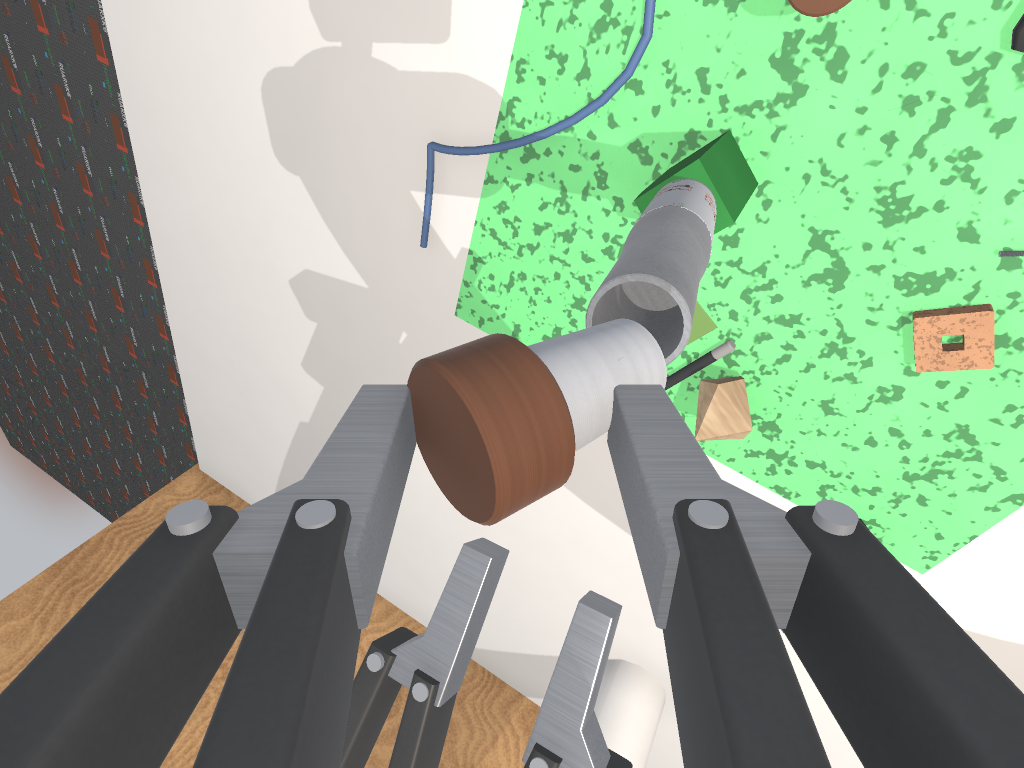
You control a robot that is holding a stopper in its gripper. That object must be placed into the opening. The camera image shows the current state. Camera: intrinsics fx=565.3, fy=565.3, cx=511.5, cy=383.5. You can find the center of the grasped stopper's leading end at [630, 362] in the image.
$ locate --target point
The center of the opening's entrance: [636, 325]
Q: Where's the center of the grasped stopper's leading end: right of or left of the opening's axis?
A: right

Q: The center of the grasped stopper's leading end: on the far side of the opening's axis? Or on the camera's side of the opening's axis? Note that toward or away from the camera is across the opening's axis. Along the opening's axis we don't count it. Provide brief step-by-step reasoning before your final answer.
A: Leading end at [630, 362], opening at [636, 325]
Gap along the axis ≈ 24.9 mm
Pushed straight in, it lands at [646, 321]
Its miss has a component of 7.2 px towards the camera
Scale that way ≈ 3.88 px/mm
Offset = 7.2 / 3.88 = 1.9 mm
Answer: camera's side

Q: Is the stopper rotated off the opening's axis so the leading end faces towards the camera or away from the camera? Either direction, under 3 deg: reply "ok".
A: towards

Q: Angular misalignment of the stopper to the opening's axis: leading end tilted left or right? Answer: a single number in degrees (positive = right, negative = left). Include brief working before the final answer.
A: Leading end at [630, 362]
30 mm back along its center line: [514, 415]
If it were straight, that would be at [602, 437]
The difference has a component of 93.6 px left
At about 5.89 px/mm, that's 93.6 / 5.89 = 15.9 mm
Its rear end leans asin(15.9 / 30) = 32° that way, so its leading end points right
Answer: +32

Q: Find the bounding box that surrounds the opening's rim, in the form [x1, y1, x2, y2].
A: [592, 281, 683, 366]

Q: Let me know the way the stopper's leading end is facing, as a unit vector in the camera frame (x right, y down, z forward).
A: [0.80, -0.33, 0.50]

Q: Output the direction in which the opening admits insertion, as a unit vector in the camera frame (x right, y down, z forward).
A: [0.33, -0.44, 0.84]
